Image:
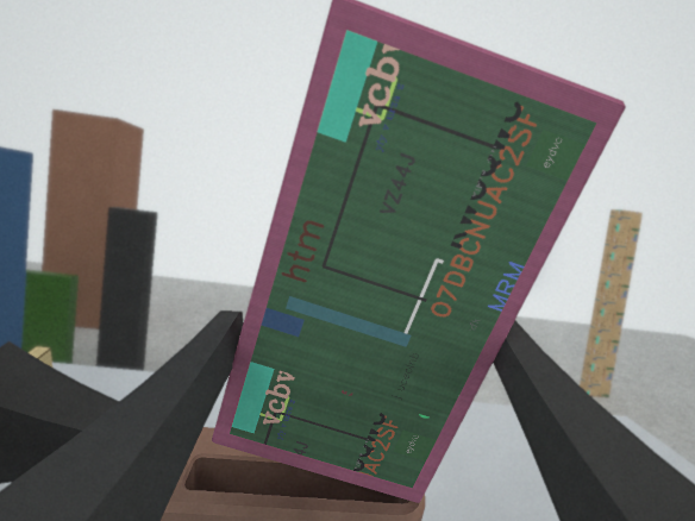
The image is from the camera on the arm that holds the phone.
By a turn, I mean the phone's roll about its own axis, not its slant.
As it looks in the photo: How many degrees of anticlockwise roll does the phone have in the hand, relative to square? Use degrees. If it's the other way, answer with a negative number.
-2
